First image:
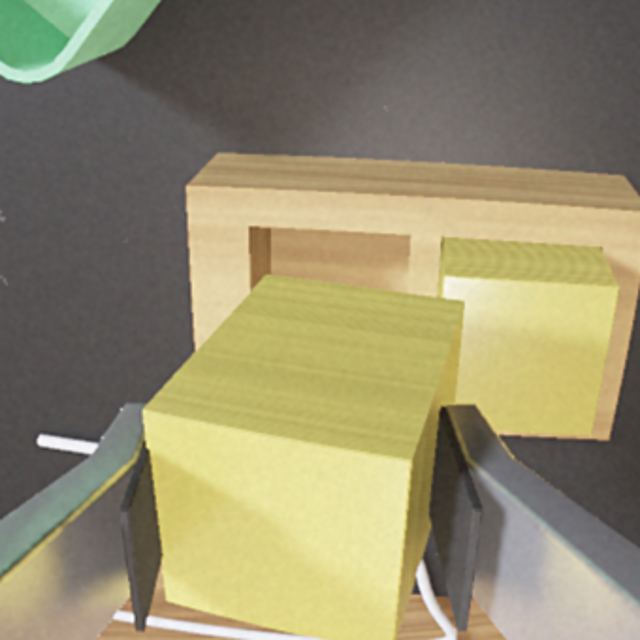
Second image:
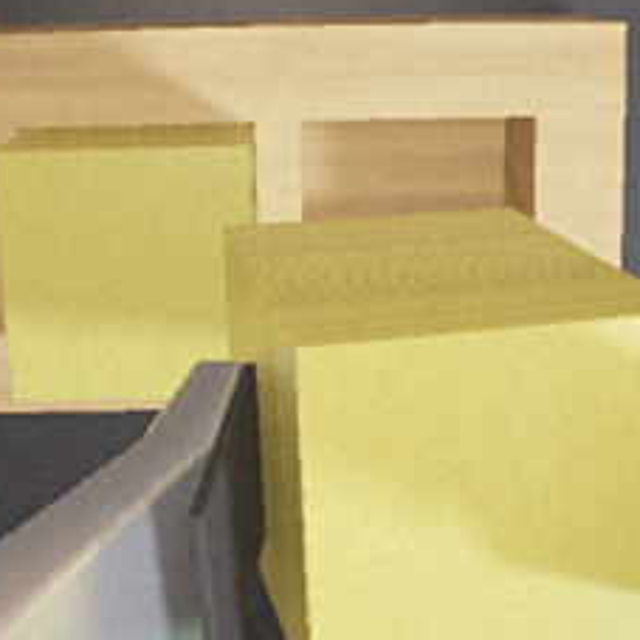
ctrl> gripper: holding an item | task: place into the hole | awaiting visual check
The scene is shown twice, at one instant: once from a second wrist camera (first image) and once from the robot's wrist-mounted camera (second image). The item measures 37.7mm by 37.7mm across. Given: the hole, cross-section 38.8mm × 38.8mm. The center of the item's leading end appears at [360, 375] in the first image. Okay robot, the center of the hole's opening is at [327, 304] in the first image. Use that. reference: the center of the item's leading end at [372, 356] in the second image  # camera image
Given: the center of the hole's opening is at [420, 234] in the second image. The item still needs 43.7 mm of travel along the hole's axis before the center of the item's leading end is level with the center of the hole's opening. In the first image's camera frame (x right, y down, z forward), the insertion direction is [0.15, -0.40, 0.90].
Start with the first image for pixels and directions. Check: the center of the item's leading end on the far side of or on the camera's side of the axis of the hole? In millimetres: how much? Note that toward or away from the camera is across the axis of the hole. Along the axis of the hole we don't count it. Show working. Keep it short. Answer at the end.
The first image: leading end at [360, 375], hole at [327, 304]
The second image: leading end at [372, 356], hole at [420, 234]
Let g be the gap along the axis, d the offset away from the first image's camera, and s the offset to the right in the first image
s ≈ 10.4 mm
In the first image it looks 11.5 mm out along the axis: 0.44 g + 0.89 d - 0.05 s = 11.5
In the second image it looks 11.0 mm out along the axis: 0.25 g - 0.76 d - 0.6 s = 11.0
Solving: g = 44.0 mm, d = -8.2 mm
Answer: Camera's side, 8.2 mm

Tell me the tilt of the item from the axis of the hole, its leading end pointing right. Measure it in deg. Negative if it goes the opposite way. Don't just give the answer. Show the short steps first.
Leading end at [360, 375]
50 mm back along its center line: [273, 540]
If it were straight, that would be at [327, 550]
The difference has a component of 54.9 px left
At about 6.99 px/mm, that's 54.9 / 6.99 = 7.9 mm
Its rear end leans asin(7.9 / 50) = 9° that way, so its leading end points right
Answer: +9

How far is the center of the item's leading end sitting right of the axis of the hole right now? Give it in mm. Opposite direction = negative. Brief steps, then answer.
Leading end at [360, 375], hole at [327, 304]
Gap along the axis ≈ 43.7 mm
Pushed straight in, it lands at [376, 284]
Its miss has a component of 42.7 px right
Scale that way ≈ 4.12 px/mm
Offset = 42.7 / 4.12 = 10.4 mm
Answer: +10.4
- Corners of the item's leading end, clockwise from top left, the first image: [266, 274], [465, 299], [447, 470], [269, 439]
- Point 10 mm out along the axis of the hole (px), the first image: [322, 322]
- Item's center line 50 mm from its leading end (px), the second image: [501, 518]
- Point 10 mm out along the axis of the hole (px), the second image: [427, 248]
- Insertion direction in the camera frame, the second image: [-0.15, -0.17, 0.97]
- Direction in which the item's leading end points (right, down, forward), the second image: [-0.31, -0.17, 0.94]
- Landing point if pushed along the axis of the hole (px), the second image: [350, 273]

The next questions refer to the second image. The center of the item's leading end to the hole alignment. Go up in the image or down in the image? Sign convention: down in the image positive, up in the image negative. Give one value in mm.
-6.2

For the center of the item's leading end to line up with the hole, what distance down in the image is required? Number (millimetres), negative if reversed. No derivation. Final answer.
-6.2
